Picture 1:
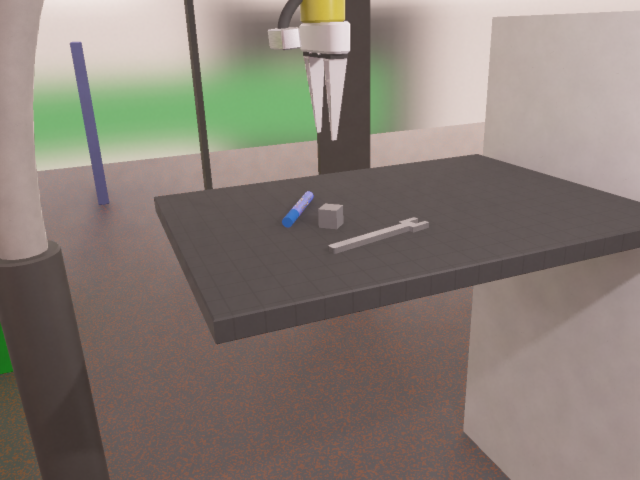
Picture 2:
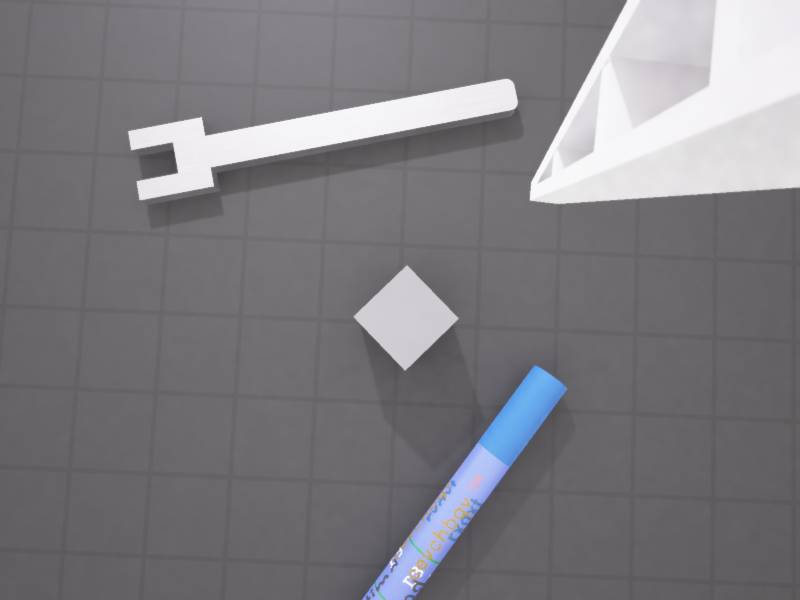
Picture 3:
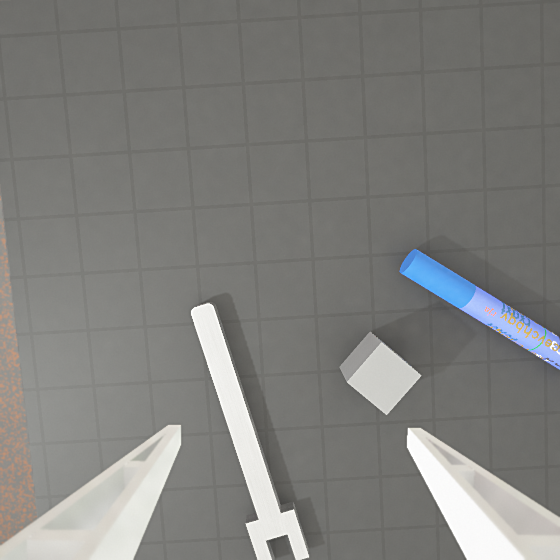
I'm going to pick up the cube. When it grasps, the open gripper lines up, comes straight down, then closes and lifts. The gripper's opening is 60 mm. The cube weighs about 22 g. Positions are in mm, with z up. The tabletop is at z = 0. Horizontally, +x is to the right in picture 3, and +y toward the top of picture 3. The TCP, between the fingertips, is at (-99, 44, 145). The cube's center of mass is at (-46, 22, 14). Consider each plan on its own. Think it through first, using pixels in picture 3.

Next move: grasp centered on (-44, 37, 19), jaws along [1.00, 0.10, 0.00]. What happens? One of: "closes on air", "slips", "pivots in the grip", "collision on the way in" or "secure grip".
Open fingertips: (331, 353) and (437, 343)
Their height above the table: 19 mm
Way in: clear.
The fingers overlap it by 10 mm from their tips.
They meet a corner or a slope.
That's too steep for friction to hold.
Answer: slips

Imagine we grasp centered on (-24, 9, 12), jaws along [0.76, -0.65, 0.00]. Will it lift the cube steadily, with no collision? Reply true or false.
Open fingertips: (375, 359) and (451, 423)
Their height above the table: 12 mm
Way in: a finger hits the cube at (373, 366).
Answer: false

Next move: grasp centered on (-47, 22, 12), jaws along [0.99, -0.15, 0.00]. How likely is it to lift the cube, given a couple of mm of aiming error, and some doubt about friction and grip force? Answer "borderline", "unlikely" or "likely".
Open fingertips: (323, 362) and (425, 377)
Their height above the table: 12 mm
Way in: clear.
The fingers overlap it by 16 mm from their tips.
Width at the pads: 37 mm
Once gripped, the pads press on it about 15° from head-on.
Weight: about 22 g
Center of mass: (377, 371), 0 mm horizontally from the middle of where it's gripped
The pads can hold that.
Answer: likely
